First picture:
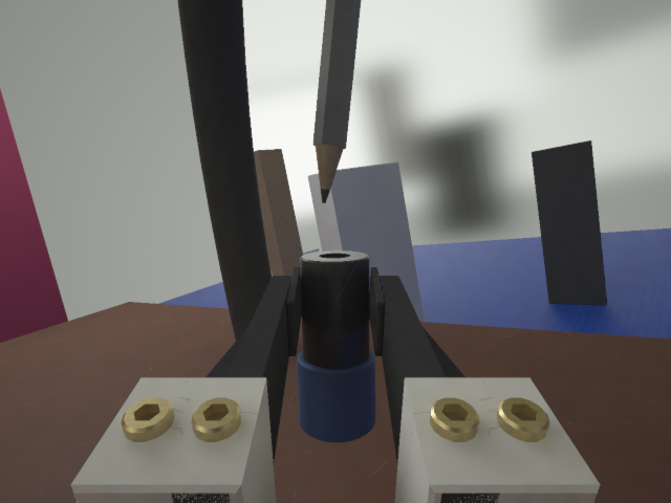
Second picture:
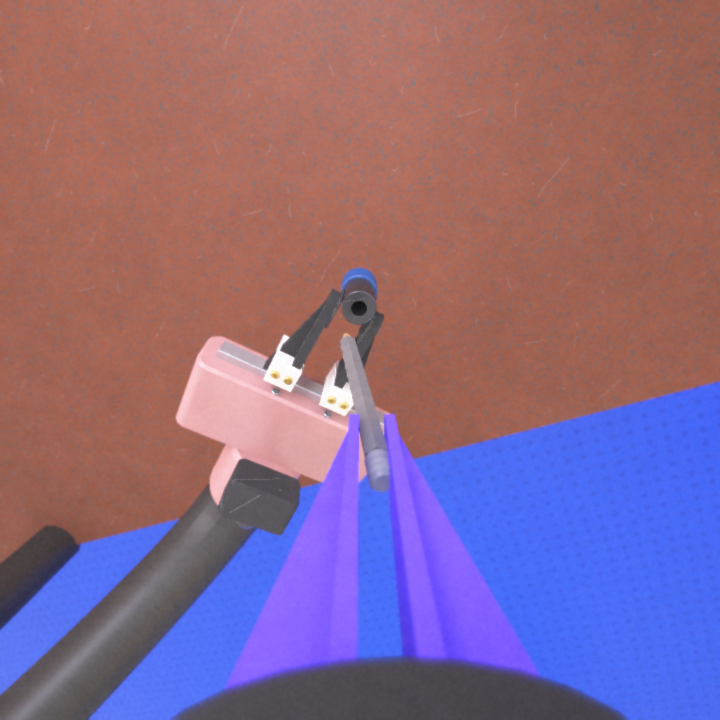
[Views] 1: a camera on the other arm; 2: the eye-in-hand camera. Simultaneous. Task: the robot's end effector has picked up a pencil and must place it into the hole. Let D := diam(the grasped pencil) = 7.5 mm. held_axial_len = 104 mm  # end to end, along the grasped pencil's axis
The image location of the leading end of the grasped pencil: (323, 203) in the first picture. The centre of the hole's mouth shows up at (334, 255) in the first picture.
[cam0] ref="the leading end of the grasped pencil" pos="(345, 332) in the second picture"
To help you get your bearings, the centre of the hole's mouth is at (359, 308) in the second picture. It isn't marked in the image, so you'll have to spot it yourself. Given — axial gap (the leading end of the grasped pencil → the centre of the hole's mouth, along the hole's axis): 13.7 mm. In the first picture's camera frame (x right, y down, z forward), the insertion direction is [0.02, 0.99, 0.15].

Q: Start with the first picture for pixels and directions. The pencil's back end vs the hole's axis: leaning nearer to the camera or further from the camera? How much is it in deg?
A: 3° further
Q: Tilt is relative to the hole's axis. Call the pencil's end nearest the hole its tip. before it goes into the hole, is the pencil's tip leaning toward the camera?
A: yes
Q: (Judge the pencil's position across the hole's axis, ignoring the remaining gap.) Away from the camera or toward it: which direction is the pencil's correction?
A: Away from the camera.
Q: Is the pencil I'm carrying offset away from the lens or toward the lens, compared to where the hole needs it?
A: It's offset toward the lens.
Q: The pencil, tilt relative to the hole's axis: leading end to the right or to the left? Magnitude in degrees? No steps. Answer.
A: 7° left
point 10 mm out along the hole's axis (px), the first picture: (334, 216)
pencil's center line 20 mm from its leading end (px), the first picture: (332, 113)
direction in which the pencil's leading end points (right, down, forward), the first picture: [-0.10, 0.99, 0.10]
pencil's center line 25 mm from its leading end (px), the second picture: (350, 354)
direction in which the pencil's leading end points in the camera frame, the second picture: [-0.13, -0.43, 0.89]
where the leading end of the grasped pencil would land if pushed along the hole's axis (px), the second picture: (346, 322)
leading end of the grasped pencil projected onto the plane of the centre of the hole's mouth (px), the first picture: (325, 262)
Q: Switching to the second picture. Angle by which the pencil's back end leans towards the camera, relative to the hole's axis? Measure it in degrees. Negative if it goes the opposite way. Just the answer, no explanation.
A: 0
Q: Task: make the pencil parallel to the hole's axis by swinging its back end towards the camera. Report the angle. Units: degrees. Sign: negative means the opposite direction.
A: 0
